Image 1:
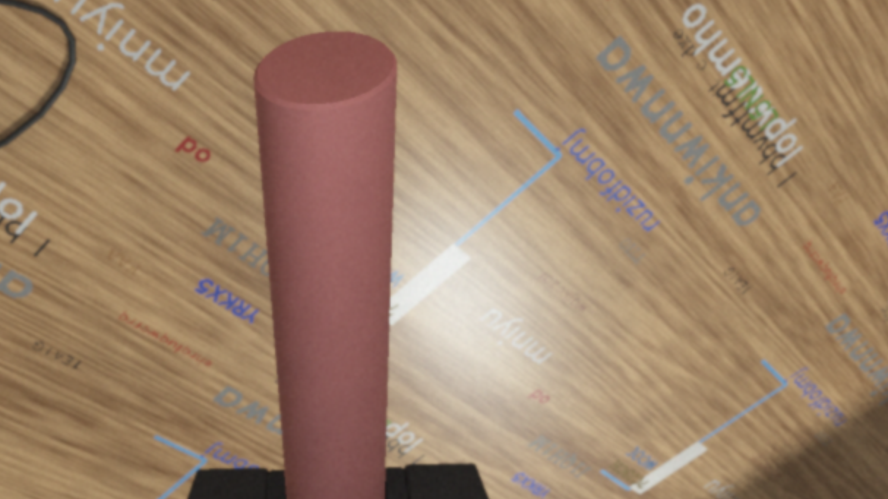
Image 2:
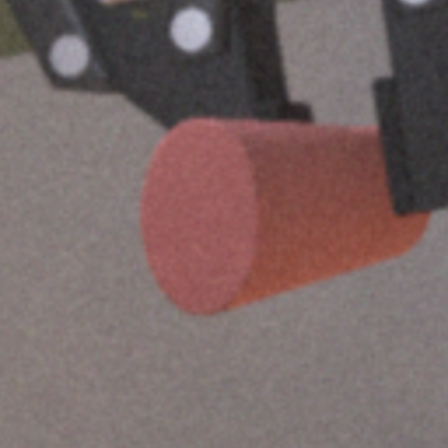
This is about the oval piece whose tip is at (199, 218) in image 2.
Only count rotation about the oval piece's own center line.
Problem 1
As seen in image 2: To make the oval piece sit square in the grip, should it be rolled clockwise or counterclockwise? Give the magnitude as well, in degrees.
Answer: counterclockwise, 9°
